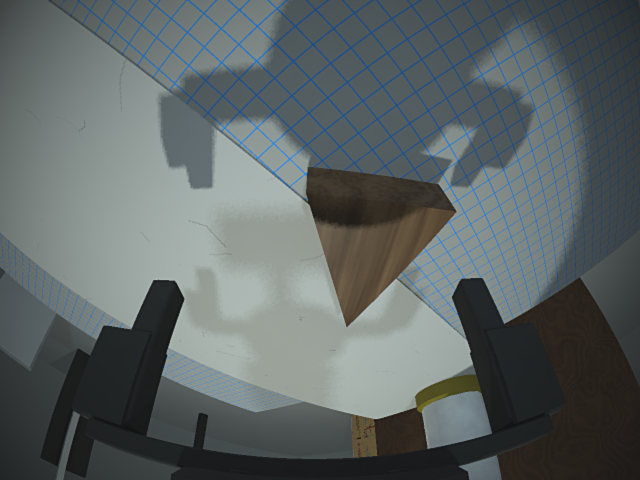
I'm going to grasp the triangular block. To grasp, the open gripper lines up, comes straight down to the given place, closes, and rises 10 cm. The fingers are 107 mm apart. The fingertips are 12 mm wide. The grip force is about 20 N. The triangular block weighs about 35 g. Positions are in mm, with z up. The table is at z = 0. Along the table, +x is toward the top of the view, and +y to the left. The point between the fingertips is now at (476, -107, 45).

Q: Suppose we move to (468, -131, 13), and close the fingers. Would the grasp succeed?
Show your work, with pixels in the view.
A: Open fingertips: (255, 249) and (469, 247)
Their height above the table: 13 mm
Way in: clear.
The fingers overlap it by 10 mm from their tips.
Width at the pads: 40 mm
Once gripped, the pads press on it about 20° from head-on.
Weight: about 35 g
Center of mass: (367, 240), 4 mm horizontally from the middle of where it's gripped
The pads can hold that.
Answer: Yes.
